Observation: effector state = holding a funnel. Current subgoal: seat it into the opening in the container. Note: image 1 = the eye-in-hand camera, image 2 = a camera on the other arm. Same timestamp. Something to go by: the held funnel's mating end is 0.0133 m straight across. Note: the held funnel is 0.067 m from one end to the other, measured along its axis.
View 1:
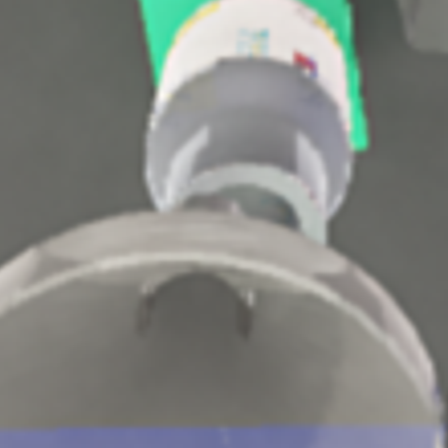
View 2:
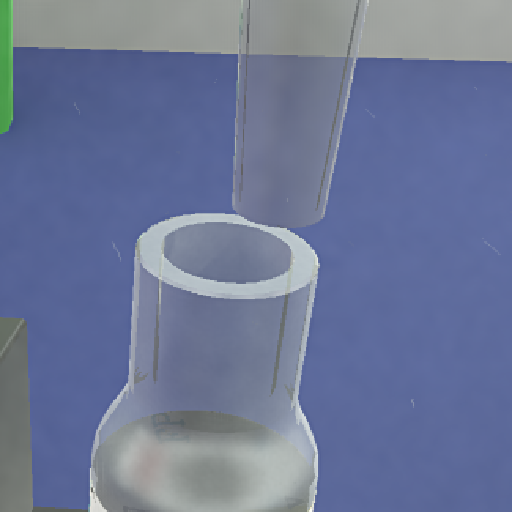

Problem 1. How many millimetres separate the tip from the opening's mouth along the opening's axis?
8.3 mm
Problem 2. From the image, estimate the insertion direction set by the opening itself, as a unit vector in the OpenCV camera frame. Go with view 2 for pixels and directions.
[-0.09, 0.82, 0.56]
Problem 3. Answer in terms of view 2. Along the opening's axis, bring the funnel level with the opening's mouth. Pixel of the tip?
(269, 271)
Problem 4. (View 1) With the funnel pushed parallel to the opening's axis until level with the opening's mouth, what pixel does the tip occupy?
(208, 207)
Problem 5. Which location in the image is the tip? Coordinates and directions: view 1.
(204, 231)
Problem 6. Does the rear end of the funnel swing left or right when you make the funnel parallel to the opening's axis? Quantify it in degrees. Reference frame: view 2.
right, 1°
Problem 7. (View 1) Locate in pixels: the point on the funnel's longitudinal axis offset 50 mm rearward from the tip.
(183, 422)
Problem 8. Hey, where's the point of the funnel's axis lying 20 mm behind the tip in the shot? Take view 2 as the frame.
(300, 30)
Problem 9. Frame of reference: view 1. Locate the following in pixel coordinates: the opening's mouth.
(243, 239)
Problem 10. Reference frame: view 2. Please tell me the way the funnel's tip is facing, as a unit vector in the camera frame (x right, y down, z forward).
[-0.08, 0.82, 0.57]
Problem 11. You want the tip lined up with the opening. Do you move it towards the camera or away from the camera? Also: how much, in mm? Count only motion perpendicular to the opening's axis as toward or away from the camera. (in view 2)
away, 4.2 mm
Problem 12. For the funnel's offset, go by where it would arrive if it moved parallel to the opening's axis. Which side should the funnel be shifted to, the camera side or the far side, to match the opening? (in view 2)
The far side, 4.2 mm.
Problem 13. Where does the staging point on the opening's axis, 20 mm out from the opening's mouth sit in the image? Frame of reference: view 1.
(238, 303)
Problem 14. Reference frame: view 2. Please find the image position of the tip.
(278, 207)
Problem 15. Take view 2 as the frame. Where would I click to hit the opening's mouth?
(227, 251)
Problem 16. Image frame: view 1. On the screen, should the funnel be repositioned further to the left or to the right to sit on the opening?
It should be repositioned further to the right.
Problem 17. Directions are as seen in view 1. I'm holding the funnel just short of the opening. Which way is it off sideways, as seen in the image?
Left.
